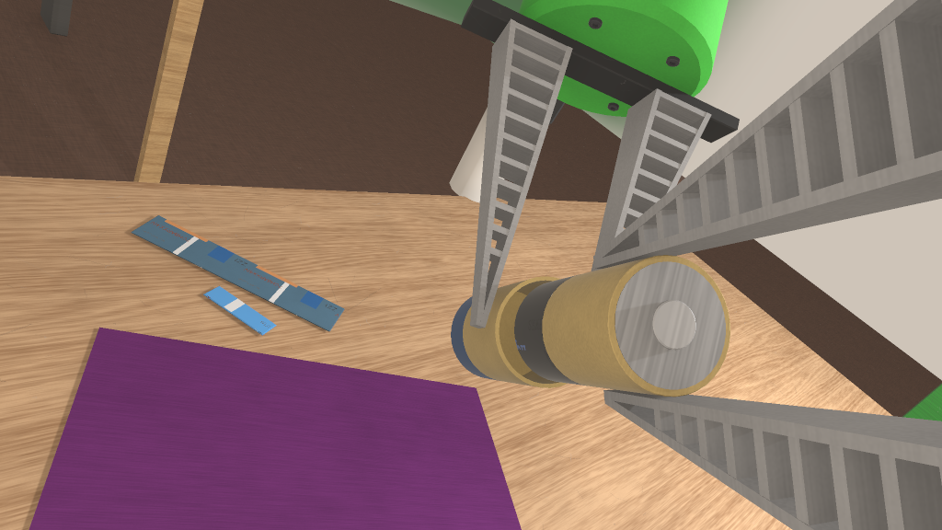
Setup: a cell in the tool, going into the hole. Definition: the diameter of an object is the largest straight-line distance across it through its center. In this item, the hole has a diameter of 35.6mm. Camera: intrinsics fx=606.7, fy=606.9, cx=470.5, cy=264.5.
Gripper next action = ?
It's lined up and straight, so guide it straight in.

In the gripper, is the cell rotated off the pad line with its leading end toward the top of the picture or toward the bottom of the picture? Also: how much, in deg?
0°
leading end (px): (560, 330)
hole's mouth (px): (547, 331)
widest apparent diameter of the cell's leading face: 101 px
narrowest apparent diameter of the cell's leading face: 91 px
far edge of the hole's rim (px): (593, 329)
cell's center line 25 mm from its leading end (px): (597, 328)
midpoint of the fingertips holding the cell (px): (611, 328)
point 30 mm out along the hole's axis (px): (588, 329)
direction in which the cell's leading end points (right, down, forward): [-0.28, 0.13, 0.95]
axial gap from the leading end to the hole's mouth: 11 mm
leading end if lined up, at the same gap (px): (560, 330)
